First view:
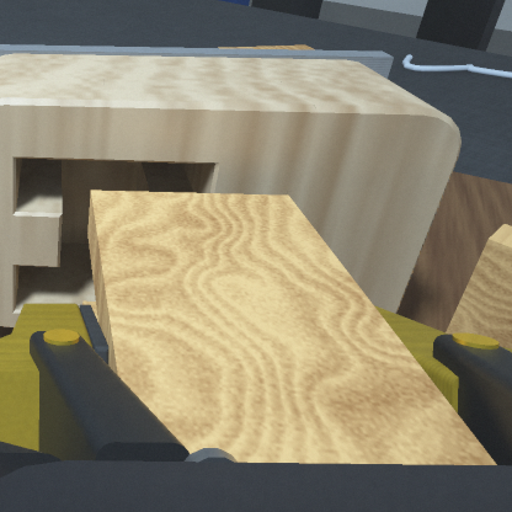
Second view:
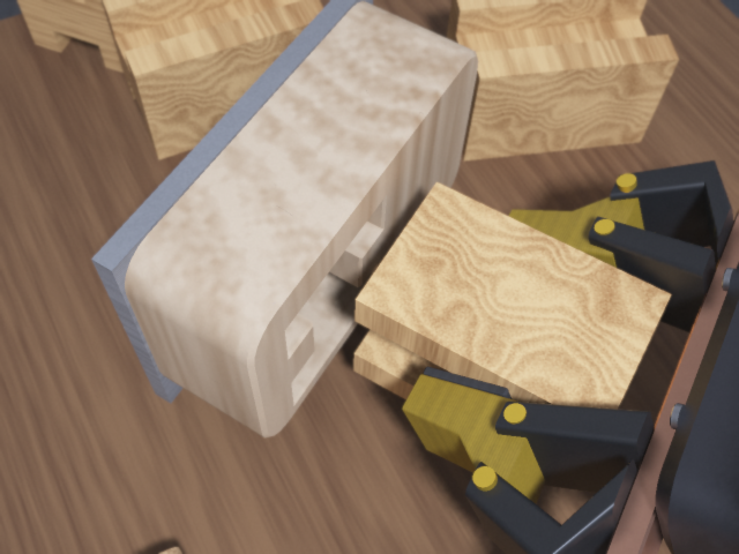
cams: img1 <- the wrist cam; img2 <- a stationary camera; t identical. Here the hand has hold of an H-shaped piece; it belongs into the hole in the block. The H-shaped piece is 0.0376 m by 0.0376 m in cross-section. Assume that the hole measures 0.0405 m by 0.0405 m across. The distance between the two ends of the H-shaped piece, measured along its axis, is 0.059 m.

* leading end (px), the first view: (176, 271)
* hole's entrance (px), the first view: (107, 244)
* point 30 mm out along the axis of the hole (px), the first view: (121, 346)
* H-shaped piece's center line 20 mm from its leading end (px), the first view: (200, 342)
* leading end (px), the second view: (393, 279)
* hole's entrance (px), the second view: (338, 304)
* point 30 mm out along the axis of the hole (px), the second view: (447, 365)
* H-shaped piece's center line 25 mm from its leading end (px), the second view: (484, 326)
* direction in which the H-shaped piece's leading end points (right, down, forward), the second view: [-0.86, -0.45, 0.24]
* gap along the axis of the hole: 7.5 mm
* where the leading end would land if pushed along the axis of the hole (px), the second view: (367, 265)
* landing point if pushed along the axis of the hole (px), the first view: (169, 249)
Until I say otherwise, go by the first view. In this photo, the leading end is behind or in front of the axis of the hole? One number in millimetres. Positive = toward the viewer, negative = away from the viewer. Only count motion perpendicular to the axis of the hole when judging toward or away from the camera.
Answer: -4.5
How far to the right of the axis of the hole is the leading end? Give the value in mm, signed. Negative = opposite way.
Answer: 12.9
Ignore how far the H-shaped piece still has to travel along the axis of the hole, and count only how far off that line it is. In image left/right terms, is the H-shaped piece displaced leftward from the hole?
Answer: No
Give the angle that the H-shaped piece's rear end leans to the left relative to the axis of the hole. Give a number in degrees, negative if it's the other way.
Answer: -1
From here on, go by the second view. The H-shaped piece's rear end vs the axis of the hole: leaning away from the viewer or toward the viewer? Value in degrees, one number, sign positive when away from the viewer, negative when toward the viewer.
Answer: 0
